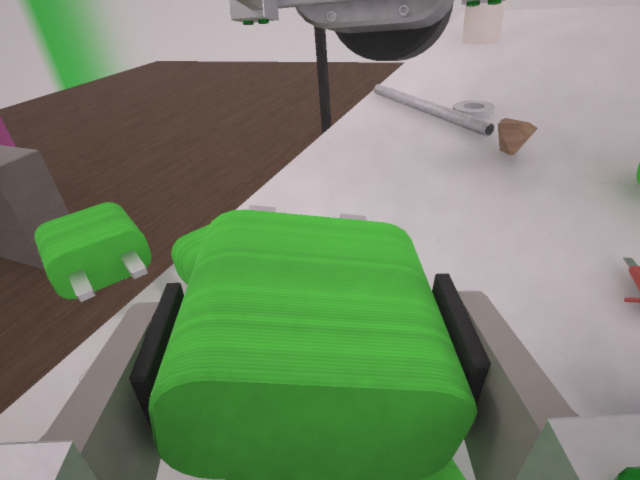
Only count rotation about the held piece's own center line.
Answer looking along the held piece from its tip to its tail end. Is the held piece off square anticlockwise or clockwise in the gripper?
Anticlockwise
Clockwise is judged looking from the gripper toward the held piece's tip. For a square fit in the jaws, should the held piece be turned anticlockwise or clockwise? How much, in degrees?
Anticlockwise, 8°
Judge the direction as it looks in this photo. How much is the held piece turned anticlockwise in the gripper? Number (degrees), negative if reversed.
-8
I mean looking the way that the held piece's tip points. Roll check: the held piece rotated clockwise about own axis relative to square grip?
Yes
